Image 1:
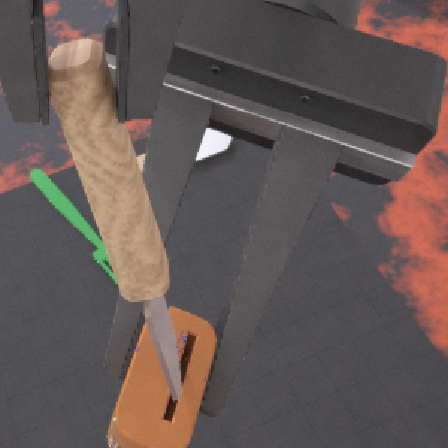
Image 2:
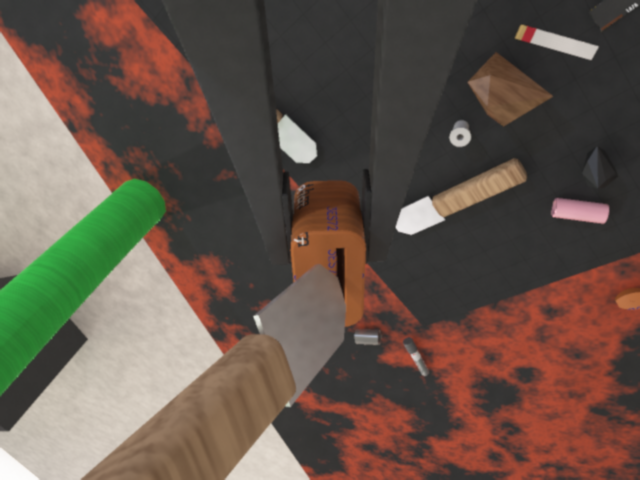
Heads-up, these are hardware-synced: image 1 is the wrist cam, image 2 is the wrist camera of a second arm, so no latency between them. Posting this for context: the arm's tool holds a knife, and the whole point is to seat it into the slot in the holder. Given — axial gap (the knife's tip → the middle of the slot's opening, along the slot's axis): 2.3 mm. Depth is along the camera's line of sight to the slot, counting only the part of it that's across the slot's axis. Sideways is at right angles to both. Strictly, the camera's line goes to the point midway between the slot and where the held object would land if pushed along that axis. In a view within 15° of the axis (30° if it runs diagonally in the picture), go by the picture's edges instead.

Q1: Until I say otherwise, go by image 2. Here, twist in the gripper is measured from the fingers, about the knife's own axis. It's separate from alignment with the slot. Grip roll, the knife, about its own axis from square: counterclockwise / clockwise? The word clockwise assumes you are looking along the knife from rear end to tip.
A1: clockwise
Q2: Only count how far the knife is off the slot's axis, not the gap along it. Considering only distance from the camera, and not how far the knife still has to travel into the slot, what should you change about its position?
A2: Move it closer to the camera
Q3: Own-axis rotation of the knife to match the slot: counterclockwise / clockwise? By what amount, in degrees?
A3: clockwise, 20 deg
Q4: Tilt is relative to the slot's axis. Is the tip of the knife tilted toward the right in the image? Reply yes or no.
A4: yes
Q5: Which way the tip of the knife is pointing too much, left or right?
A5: It points too much to the right.
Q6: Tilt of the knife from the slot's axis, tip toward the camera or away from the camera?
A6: away
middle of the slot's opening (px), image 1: (180, 375)
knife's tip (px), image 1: (179, 380)
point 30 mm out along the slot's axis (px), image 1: (199, 342)
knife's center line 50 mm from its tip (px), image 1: (138, 255)
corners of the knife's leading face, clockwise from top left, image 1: (177, 366), (179, 366), (181, 394), (179, 395)
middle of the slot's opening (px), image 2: (340, 281)
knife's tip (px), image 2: (340, 291)
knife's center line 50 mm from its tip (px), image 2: (250, 384)
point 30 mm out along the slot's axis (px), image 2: (345, 357)
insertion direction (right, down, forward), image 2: [0.00, -0.62, 0.79]
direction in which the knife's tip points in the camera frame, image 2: [0.46, -0.34, 0.82]
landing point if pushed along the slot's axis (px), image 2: (340, 287)
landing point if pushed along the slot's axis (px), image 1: (178, 382)
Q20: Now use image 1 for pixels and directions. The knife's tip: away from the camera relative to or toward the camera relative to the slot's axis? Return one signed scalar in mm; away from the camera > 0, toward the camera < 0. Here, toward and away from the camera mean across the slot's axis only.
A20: -2.2
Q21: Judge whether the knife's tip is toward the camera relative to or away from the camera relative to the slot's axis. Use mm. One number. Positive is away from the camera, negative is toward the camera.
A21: -2.2
